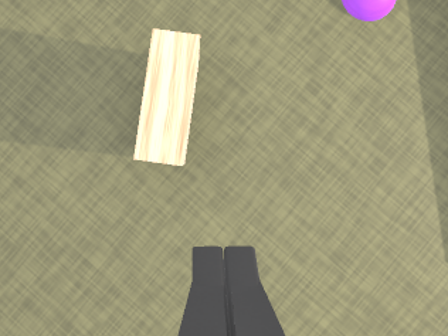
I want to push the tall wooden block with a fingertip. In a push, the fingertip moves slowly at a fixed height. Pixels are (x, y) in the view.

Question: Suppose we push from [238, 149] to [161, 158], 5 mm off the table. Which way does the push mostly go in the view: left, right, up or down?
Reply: left

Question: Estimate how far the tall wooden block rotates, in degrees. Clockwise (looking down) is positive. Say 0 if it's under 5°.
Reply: 33
